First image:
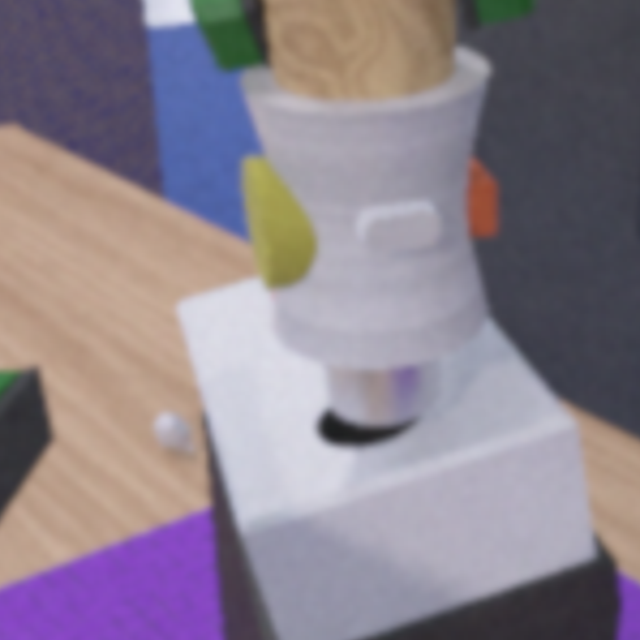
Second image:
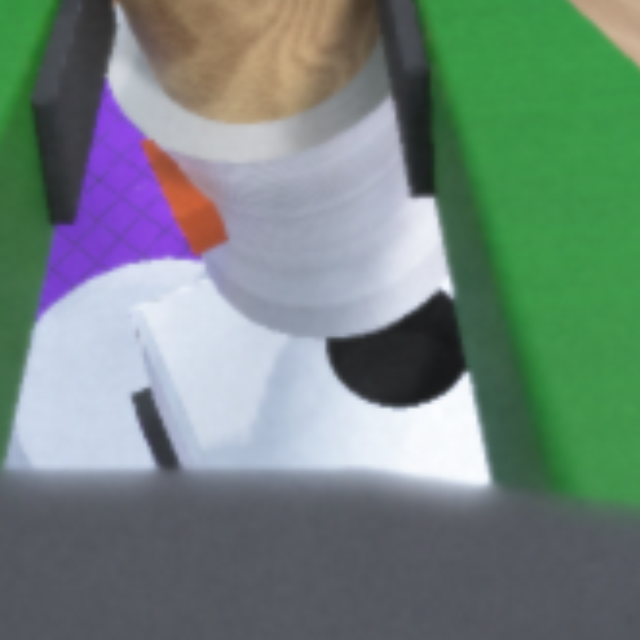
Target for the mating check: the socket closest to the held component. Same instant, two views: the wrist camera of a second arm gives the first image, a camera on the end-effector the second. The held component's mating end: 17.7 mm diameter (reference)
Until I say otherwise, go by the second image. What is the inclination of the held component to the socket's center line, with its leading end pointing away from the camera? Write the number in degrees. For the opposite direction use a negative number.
0
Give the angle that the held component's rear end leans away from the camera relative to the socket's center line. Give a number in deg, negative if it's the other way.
0
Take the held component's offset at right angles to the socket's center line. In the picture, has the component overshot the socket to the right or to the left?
It has overshot to the left.
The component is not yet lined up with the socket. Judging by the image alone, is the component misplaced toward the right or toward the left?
Toward the left
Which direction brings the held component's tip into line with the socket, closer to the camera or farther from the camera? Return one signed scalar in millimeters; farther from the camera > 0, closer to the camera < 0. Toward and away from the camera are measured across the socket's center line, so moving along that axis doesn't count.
-5.5
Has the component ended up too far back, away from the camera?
Yes
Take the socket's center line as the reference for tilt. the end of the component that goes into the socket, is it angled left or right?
right
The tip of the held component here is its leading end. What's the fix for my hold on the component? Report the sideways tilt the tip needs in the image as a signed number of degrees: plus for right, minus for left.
-9°
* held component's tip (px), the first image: (383, 395)
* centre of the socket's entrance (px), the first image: (368, 417)
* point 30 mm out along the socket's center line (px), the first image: (324, 246)
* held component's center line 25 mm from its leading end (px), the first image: (374, 243)
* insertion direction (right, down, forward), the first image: [0.19, 0.80, 0.57]
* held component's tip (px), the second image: (358, 273)
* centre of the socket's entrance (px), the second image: (399, 340)
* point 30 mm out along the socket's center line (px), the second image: (398, 206)
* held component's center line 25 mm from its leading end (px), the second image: (314, 159)
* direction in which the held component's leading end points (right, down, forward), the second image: [0.20, 0.56, 0.80]
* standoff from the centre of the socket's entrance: 7.0 mm
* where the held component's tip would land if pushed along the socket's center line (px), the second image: (359, 302)
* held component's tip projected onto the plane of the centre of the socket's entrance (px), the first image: (392, 433)
